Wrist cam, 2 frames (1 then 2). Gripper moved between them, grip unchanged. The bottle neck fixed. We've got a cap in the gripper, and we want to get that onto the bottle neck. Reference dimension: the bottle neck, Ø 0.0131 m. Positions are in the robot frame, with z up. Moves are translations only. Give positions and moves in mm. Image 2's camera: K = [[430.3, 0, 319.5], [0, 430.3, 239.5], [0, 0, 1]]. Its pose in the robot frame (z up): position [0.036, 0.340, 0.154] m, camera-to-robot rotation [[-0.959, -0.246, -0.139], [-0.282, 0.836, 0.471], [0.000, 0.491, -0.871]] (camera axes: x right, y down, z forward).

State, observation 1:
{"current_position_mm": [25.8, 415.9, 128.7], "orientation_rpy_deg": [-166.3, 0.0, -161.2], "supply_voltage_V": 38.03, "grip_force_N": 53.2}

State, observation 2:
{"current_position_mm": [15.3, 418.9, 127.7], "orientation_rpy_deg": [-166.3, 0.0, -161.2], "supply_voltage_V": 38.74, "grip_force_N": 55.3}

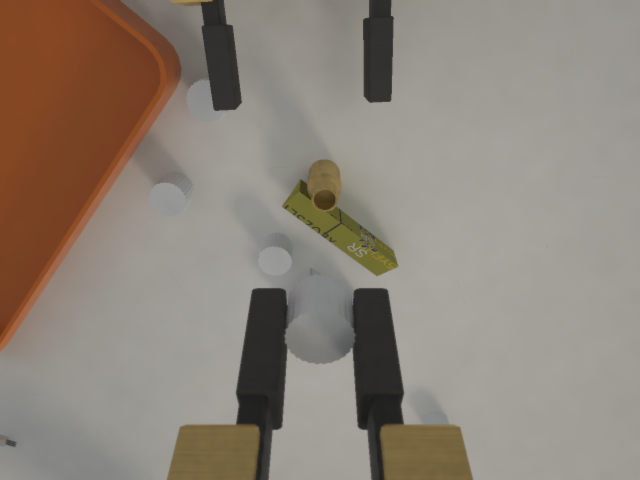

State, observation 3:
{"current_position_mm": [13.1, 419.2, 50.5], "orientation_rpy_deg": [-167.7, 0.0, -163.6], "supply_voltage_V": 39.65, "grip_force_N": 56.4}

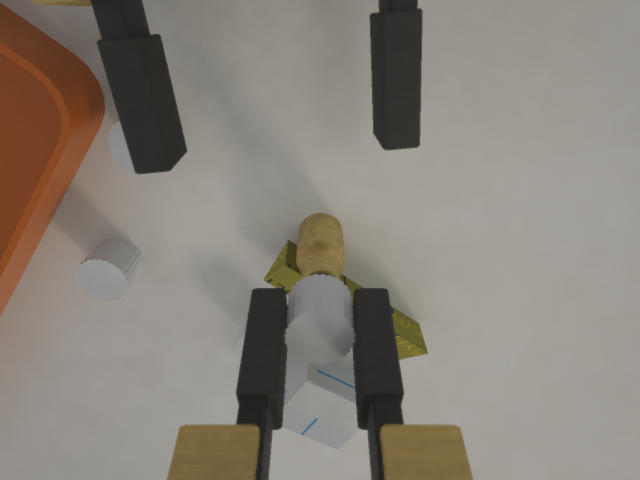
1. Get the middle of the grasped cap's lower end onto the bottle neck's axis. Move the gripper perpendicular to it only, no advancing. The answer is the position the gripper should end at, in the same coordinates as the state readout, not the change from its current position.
[12.6, 419.8, 50.5]

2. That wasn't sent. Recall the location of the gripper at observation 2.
[15.3, 418.9, 127.7]

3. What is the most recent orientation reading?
[-167.7, 0.0, -163.6]
